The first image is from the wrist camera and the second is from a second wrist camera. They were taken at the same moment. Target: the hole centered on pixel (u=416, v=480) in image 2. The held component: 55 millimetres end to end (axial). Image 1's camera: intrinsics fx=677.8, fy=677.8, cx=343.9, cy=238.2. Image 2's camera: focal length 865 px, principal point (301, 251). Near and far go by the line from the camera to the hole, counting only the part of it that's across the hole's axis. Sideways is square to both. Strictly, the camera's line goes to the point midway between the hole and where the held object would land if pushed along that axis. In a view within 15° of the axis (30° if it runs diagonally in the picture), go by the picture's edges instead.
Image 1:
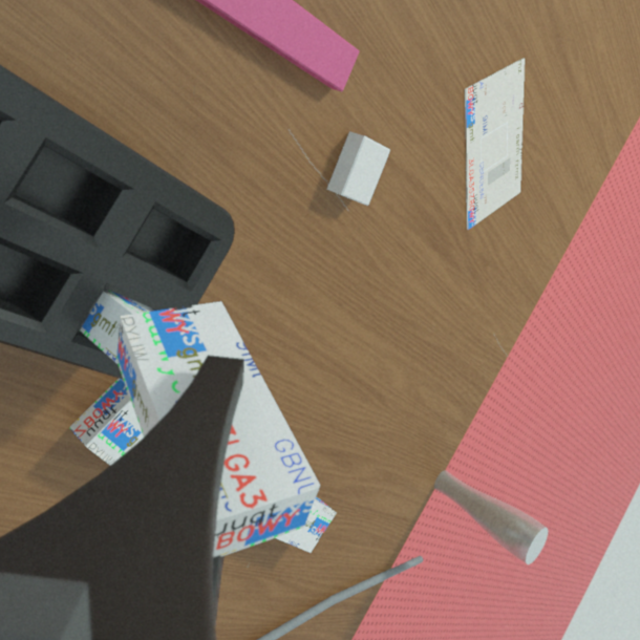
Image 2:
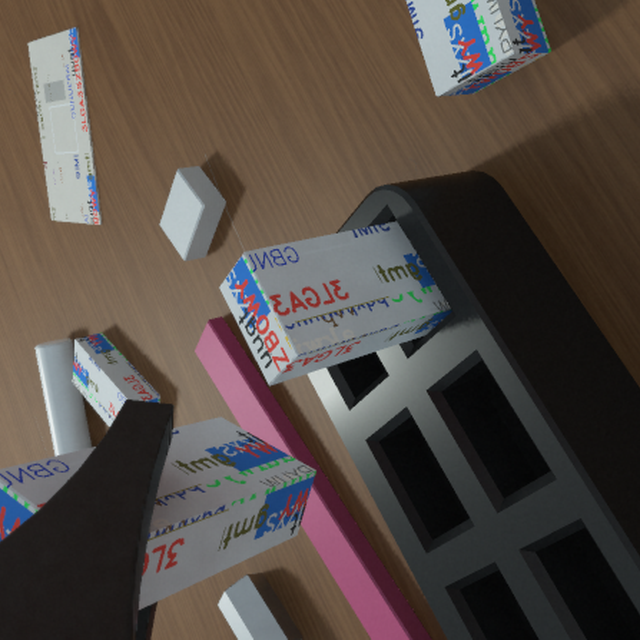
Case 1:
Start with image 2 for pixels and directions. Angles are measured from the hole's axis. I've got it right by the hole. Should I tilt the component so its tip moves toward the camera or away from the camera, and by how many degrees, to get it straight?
Tip toward the camera, 20.4°
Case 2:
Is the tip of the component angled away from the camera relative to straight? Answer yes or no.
yes
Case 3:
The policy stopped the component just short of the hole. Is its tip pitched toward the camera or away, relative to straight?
Its tip is pitched away from the camera.
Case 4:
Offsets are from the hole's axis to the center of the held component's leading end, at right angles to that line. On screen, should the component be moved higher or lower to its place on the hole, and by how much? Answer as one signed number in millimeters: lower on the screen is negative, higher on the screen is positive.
-14 mm
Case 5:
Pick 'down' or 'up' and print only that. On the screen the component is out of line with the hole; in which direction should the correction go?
down
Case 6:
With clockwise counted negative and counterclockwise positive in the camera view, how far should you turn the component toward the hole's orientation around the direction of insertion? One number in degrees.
-36.0°
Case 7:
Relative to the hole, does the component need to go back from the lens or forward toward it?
Back from the lens, 14 mm.
